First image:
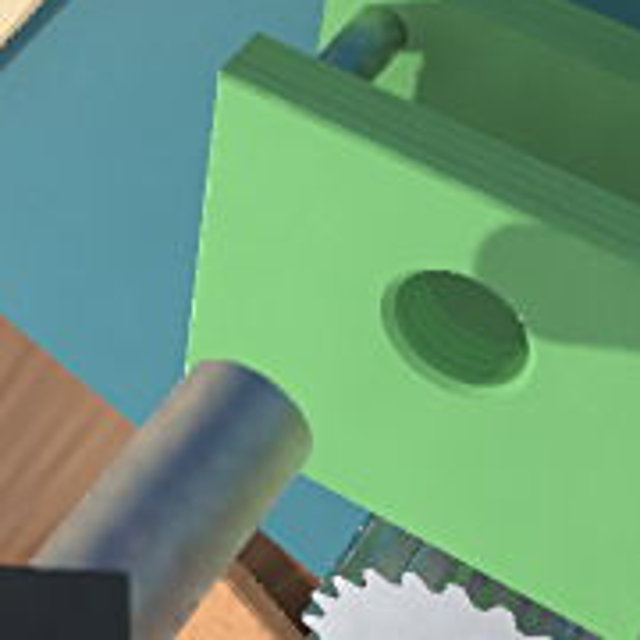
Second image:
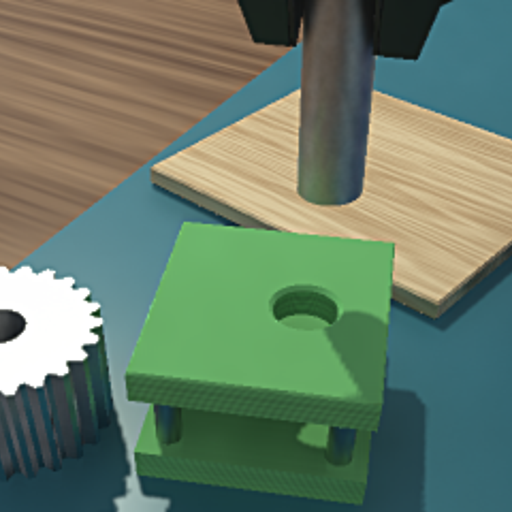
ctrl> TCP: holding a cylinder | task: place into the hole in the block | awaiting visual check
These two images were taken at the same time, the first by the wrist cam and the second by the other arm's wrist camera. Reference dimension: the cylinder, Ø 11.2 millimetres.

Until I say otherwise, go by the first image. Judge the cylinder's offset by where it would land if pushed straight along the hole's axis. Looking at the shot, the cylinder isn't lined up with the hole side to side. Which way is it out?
Left

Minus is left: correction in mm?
9 mm

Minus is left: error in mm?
-9 mm
